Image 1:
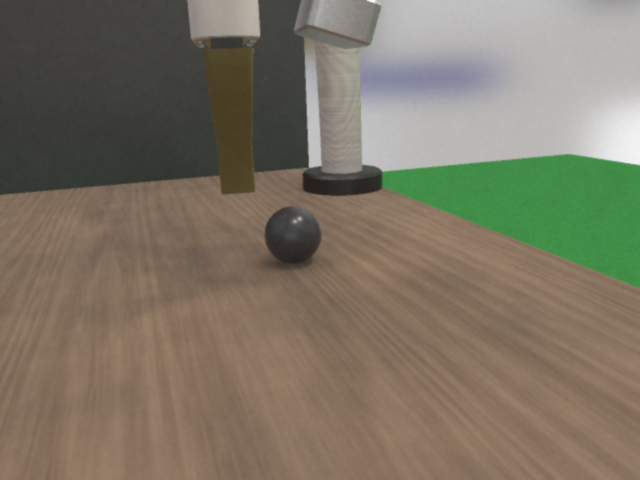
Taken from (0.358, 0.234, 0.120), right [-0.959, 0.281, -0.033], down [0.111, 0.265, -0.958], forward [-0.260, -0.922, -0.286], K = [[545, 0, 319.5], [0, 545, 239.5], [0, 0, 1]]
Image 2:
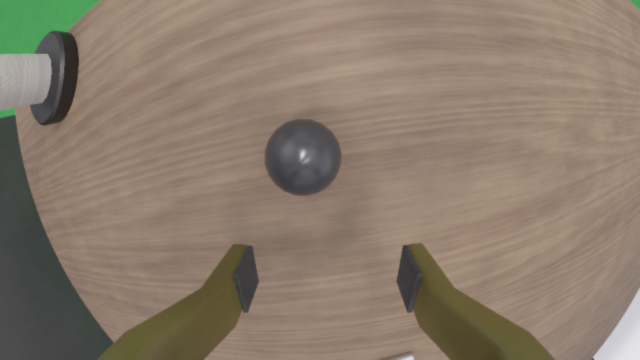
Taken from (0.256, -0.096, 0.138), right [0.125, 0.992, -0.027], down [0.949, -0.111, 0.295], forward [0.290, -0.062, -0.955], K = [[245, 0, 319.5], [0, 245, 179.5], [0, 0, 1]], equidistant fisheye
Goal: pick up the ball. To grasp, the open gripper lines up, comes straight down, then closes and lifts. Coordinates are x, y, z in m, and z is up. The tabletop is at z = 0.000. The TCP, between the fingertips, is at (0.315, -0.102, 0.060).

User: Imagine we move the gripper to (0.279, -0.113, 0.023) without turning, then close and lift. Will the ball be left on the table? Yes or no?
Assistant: No
